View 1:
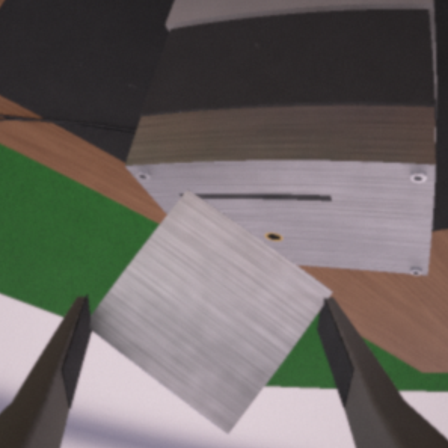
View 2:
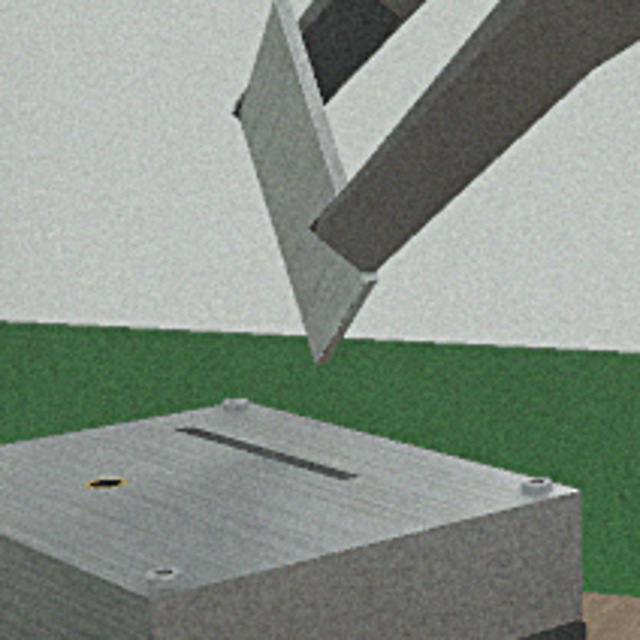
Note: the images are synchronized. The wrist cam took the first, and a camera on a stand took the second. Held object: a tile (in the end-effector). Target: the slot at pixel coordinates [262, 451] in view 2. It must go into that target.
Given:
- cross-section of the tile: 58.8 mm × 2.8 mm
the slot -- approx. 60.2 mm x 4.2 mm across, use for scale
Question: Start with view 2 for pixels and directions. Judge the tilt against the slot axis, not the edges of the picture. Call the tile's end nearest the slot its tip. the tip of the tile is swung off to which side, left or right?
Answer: right
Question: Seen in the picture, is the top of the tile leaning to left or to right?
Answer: left
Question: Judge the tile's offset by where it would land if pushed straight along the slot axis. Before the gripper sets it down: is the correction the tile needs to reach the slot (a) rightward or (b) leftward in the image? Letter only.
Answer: b
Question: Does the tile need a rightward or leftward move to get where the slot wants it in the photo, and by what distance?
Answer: Leftward, 17.2 mm
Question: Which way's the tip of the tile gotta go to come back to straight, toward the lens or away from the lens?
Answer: Away
